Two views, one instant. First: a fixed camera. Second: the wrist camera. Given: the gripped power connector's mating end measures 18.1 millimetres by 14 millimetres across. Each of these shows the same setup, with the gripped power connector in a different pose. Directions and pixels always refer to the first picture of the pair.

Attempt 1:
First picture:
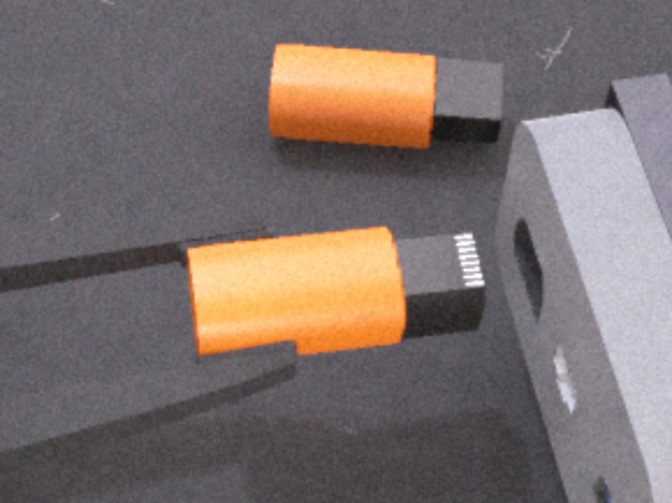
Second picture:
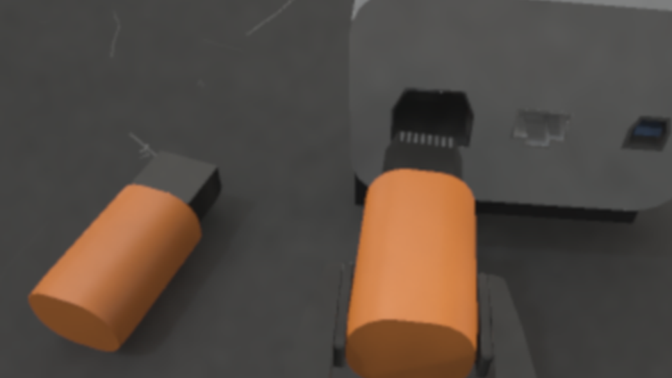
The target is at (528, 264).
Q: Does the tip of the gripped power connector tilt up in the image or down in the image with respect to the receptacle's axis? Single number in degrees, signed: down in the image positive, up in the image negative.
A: 3.4

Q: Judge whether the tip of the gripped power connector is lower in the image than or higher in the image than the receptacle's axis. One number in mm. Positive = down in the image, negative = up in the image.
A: 0.3
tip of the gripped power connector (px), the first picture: (474, 275)

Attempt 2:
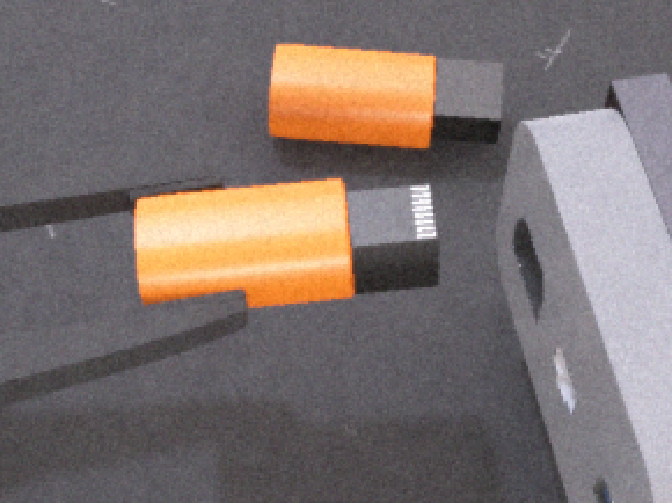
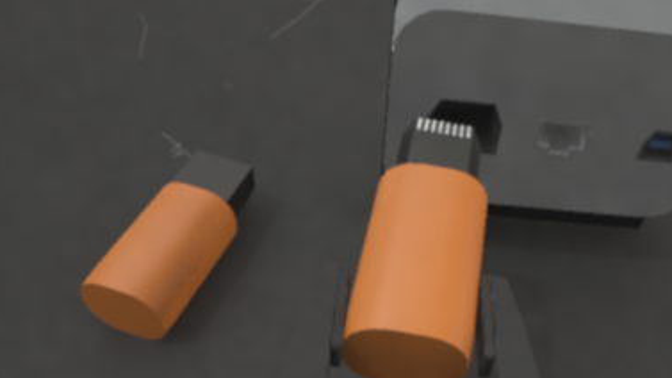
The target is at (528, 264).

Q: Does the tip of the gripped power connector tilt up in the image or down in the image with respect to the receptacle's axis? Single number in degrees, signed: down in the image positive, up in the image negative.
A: 4.0

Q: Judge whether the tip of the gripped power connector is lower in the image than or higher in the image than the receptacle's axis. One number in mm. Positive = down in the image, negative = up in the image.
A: -10.2
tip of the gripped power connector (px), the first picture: (434, 229)

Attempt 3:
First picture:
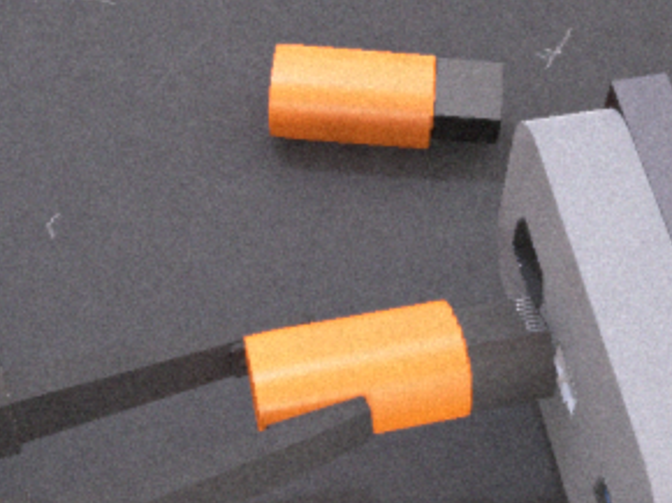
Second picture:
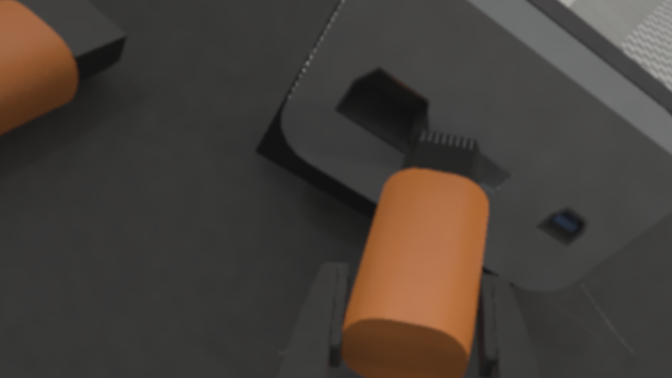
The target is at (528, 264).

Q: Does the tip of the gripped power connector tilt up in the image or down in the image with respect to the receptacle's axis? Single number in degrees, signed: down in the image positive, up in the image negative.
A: 0.0

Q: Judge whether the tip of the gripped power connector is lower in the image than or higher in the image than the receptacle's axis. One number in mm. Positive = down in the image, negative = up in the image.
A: 15.7
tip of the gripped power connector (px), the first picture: (540, 341)

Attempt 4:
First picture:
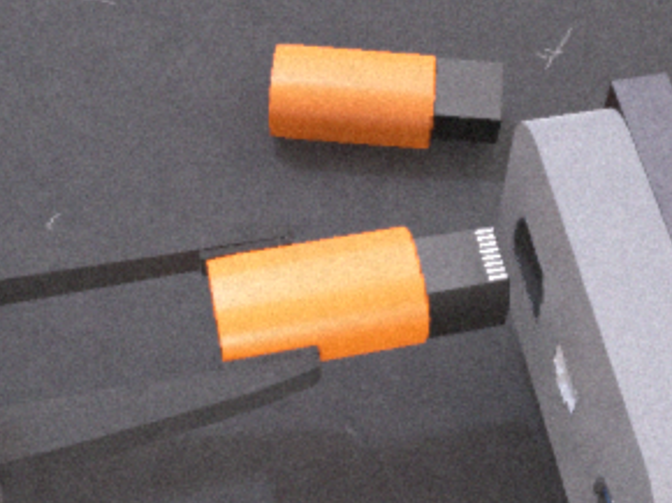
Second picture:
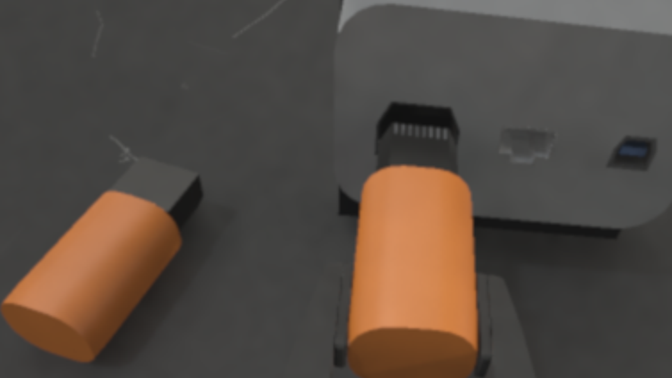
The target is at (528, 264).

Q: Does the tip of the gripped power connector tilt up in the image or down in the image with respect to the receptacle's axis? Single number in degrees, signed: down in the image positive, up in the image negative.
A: 0.0

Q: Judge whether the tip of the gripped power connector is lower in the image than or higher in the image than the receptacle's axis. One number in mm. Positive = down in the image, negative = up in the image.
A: 0.0
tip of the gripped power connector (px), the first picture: (497, 269)

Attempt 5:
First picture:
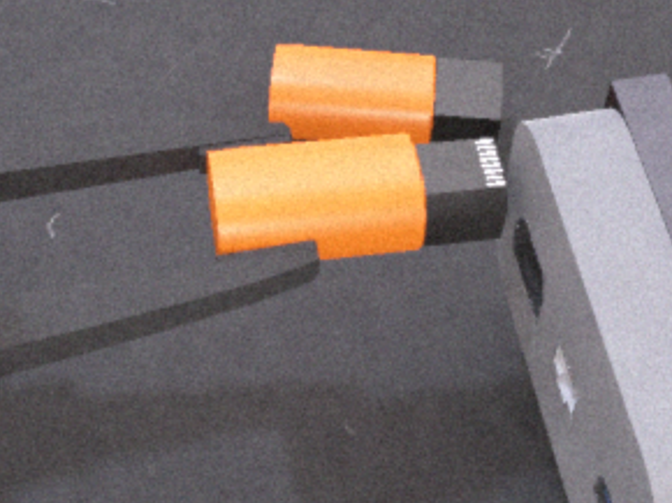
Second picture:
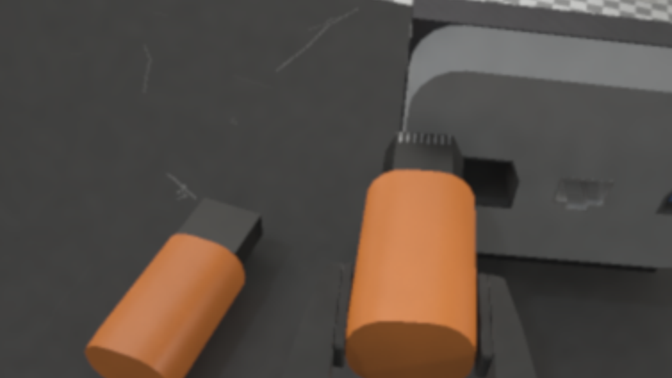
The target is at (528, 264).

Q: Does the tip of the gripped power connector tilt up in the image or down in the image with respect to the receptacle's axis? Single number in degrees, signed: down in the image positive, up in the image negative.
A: 3.4

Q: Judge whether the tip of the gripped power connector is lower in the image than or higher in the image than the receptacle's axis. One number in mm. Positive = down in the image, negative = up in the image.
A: -17.6
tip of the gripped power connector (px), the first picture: (496, 182)
